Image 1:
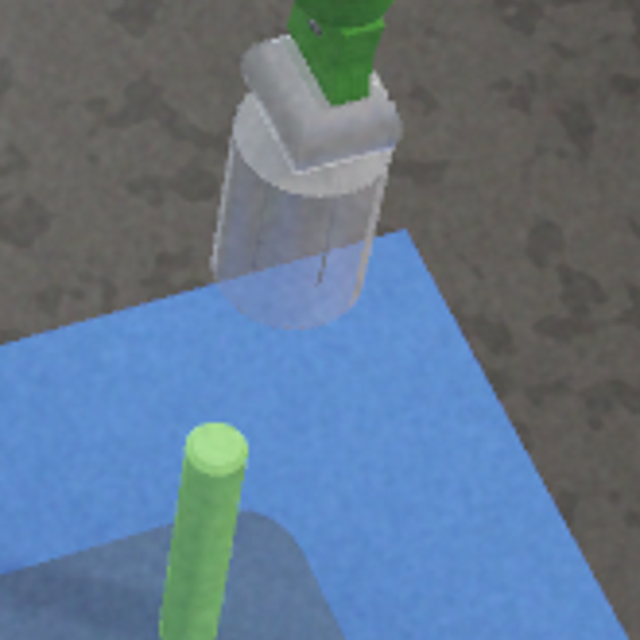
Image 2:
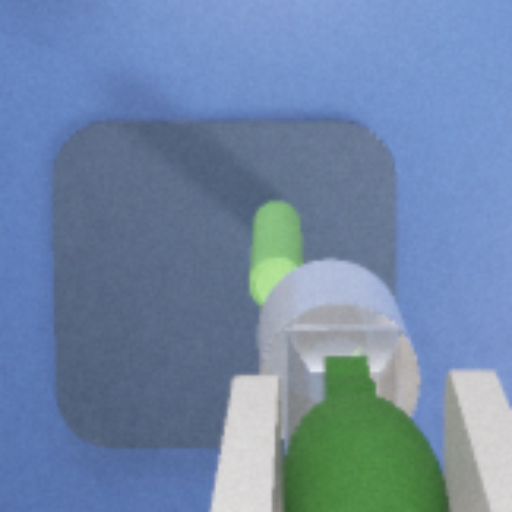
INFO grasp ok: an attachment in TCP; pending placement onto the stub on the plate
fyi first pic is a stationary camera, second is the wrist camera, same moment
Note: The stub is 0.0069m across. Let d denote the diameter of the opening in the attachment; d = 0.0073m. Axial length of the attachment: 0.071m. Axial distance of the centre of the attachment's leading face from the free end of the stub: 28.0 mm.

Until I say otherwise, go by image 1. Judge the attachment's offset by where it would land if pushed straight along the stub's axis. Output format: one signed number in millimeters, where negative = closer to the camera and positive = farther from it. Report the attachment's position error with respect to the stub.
4.1

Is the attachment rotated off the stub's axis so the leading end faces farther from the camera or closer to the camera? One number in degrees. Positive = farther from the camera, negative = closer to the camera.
-1.2

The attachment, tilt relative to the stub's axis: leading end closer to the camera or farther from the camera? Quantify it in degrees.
Closer, 1.2 deg

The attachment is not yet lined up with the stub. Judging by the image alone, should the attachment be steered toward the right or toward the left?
Toward the left

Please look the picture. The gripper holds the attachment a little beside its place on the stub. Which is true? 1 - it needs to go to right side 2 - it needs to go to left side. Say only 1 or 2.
2
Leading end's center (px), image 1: x=287, y=269
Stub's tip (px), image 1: x=217, y=444
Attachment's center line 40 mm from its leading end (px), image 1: x=337, y=11
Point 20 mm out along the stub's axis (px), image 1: x=234, y=339
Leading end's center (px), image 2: x=329, y=329
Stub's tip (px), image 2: x=276, y=285
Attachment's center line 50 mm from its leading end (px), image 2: x=357, y=470
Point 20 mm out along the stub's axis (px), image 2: x=276, y=324
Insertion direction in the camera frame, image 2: [-0.01, -0.14, 0.99]
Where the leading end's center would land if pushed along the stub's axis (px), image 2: x=323, y=274
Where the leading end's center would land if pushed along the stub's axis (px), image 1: x=261, y=420

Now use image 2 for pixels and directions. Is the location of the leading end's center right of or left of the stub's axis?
Right
